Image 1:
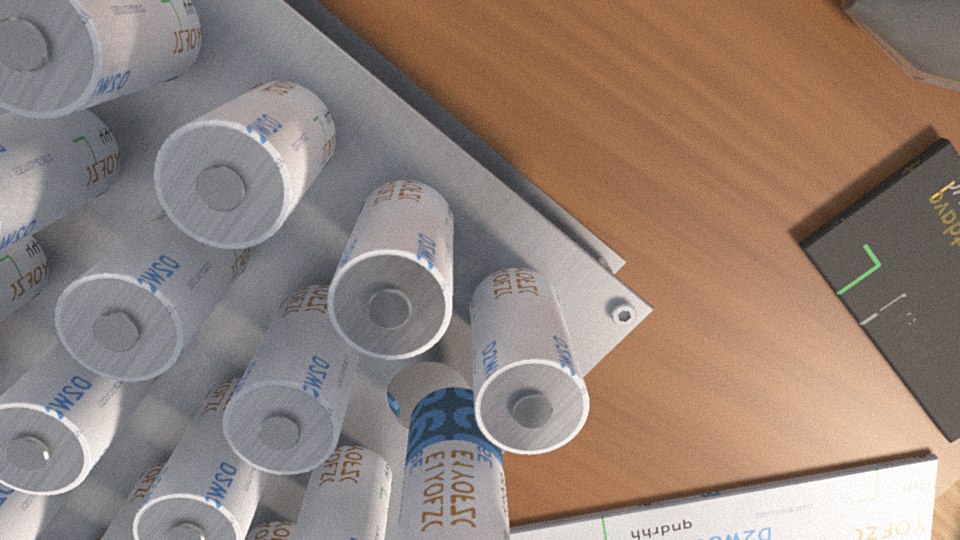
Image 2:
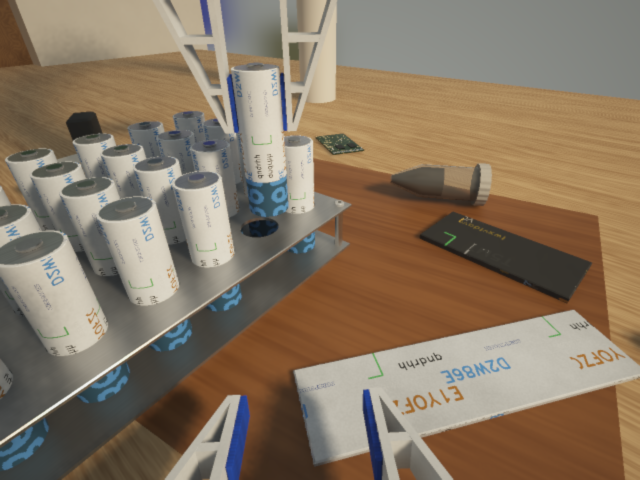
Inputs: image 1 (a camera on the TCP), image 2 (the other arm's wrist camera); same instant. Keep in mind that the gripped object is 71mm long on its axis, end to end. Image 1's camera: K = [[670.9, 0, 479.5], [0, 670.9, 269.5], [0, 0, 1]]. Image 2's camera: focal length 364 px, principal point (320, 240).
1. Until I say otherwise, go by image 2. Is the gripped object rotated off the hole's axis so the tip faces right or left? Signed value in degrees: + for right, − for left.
0

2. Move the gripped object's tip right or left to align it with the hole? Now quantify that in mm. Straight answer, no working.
left, 6.5 mm

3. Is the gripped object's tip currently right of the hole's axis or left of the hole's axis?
right

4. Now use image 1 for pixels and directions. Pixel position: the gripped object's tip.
(454, 424)

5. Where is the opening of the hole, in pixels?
(428, 398)

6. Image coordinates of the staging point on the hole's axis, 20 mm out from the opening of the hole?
(425, 449)

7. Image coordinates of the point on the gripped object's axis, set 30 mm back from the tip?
(453, 517)

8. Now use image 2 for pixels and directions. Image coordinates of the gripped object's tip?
(269, 207)

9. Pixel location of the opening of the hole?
(259, 227)

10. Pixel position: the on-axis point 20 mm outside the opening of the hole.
(255, 194)

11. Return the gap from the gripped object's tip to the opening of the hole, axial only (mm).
11.7 mm

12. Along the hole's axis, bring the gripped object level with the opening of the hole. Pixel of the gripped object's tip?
(271, 226)

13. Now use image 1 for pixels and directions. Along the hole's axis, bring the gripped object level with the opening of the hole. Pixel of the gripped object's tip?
(454, 395)
